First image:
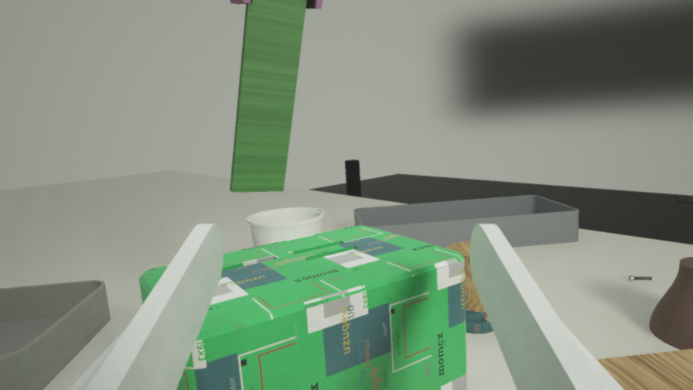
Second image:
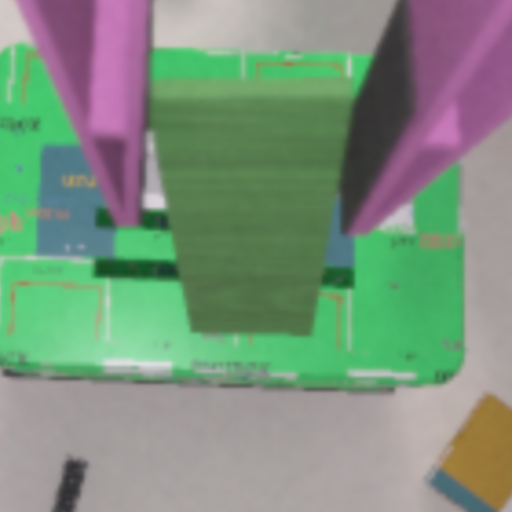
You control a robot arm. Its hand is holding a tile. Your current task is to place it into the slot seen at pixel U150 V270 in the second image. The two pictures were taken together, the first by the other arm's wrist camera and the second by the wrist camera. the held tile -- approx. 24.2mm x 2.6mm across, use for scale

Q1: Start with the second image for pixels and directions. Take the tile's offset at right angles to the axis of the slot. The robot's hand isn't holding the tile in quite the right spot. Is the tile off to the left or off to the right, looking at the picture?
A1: It's off to the right.
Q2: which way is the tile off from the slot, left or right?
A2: right
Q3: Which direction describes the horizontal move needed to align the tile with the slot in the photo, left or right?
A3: Left
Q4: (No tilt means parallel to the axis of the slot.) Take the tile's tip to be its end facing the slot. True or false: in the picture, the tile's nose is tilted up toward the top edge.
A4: False
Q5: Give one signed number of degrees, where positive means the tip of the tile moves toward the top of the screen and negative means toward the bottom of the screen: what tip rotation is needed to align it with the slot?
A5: 13
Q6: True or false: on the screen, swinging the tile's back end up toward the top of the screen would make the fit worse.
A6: True
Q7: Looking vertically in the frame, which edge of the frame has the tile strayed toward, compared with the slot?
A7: The bottom edge
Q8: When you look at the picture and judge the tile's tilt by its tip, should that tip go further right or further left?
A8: The tip should go further left.
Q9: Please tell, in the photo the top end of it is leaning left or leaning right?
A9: left
